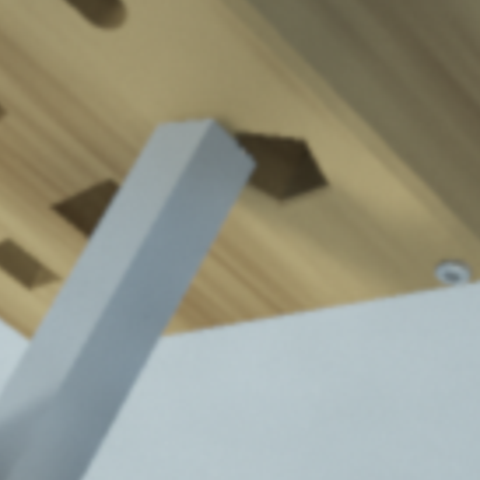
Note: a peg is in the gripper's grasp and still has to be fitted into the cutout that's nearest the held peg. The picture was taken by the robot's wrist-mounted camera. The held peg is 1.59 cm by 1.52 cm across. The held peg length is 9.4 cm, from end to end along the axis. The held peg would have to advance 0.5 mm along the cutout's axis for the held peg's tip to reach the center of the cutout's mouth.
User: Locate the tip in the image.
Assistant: (205, 151)

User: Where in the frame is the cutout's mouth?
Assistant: (272, 169)

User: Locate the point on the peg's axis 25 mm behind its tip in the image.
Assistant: (131, 281)

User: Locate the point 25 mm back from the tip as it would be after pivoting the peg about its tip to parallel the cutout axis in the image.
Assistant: (138, 284)

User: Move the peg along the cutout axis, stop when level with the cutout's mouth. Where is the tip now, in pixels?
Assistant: (206, 148)

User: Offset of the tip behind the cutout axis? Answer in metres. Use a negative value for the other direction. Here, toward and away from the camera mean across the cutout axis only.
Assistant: 0.0017

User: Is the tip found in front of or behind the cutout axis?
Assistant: Behind

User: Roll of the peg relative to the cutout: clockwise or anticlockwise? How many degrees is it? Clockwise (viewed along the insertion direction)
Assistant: 17.2 degrees anticlockwise

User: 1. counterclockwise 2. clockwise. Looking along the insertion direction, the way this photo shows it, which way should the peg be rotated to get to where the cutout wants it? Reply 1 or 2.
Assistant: 2

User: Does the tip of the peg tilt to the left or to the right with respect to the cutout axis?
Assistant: Right
